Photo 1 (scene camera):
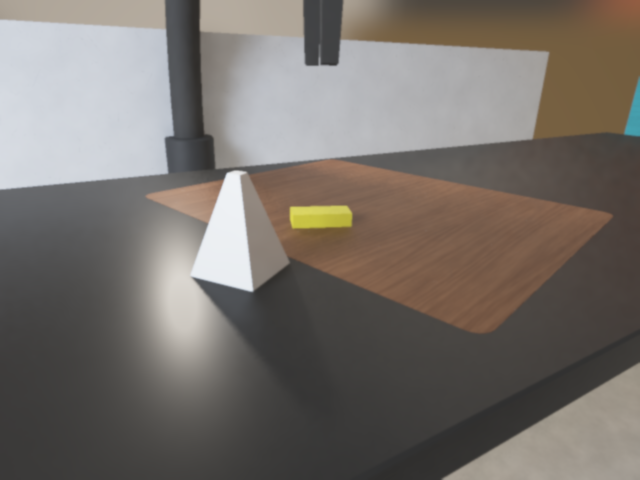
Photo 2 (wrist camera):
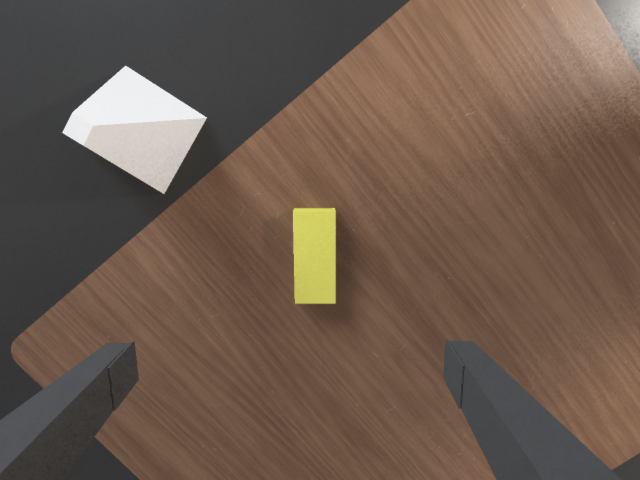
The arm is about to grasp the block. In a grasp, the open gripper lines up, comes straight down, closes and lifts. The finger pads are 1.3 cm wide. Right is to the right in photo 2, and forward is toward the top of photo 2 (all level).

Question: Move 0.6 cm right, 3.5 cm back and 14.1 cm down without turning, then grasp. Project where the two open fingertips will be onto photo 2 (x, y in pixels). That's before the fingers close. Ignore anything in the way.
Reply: (242, 301) and (390, 300)

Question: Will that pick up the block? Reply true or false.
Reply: true

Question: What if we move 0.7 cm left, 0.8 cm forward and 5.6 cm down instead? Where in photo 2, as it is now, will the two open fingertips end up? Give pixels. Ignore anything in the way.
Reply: (172, 278) and (394, 277)

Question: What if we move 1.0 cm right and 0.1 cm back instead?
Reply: (169, 364) and (476, 362)

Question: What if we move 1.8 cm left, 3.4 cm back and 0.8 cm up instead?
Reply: (78, 471) and (384, 469)

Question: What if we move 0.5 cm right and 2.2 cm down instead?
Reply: (177, 329) and (441, 327)
